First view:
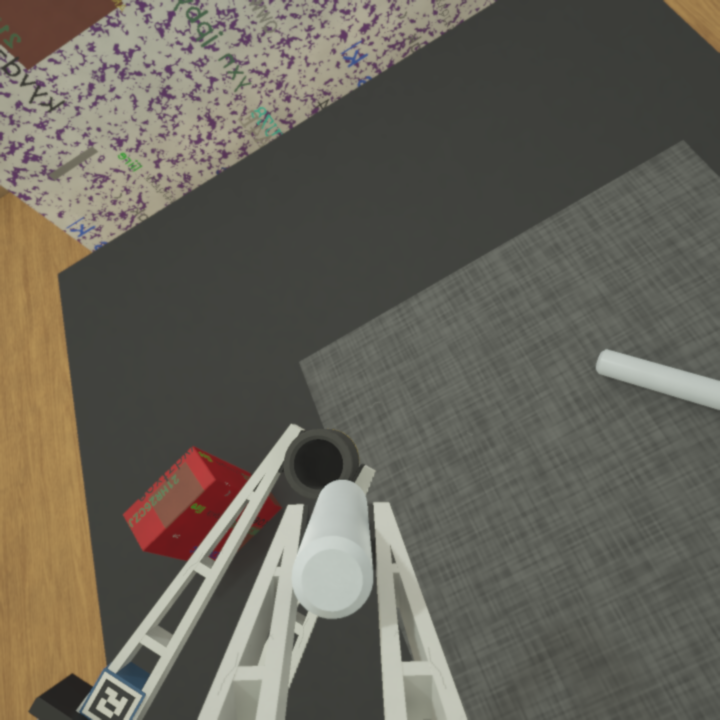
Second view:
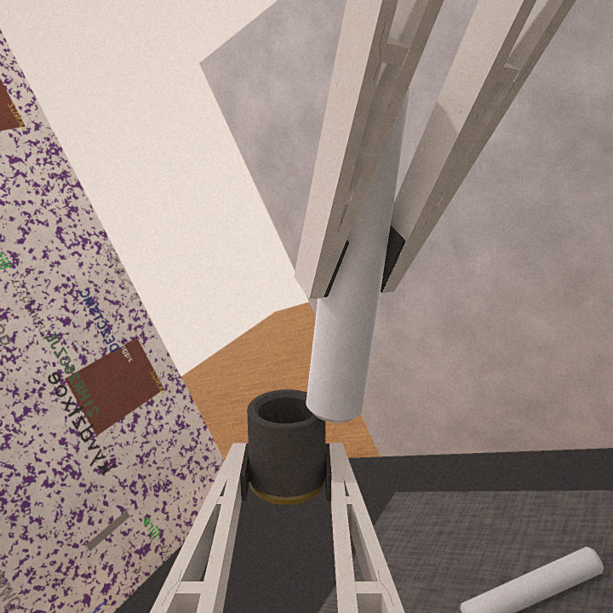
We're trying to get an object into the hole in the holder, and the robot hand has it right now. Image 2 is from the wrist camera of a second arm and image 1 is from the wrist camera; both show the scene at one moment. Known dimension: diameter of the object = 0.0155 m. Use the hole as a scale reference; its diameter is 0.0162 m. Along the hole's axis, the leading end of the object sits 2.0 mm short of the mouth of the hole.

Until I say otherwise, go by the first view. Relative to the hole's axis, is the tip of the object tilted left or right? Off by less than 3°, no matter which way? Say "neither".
Left

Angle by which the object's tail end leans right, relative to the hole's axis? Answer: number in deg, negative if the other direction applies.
5

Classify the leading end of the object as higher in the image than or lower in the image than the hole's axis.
Lower

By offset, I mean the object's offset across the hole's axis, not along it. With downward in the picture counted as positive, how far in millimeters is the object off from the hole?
+12.1 mm

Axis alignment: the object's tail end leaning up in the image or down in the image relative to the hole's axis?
Down

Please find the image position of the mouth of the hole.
(317, 464)

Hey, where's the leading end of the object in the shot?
(342, 503)

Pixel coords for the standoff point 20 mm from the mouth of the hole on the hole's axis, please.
(307, 468)

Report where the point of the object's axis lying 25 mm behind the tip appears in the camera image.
(340, 518)

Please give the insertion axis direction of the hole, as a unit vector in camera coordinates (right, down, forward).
[0.09, 0.10, 0.99]

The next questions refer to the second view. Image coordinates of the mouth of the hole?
(286, 406)

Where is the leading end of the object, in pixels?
(333, 412)

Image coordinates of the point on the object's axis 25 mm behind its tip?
(344, 327)

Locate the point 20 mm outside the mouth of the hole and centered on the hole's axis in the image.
(285, 342)

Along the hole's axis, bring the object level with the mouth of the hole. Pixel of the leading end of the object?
(333, 418)

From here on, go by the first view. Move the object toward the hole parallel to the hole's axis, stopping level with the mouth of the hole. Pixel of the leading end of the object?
(343, 503)

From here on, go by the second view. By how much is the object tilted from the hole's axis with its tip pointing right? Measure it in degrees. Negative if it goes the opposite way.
-6

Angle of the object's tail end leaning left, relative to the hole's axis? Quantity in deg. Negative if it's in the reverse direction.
-6

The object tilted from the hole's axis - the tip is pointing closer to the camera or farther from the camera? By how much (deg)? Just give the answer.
0°
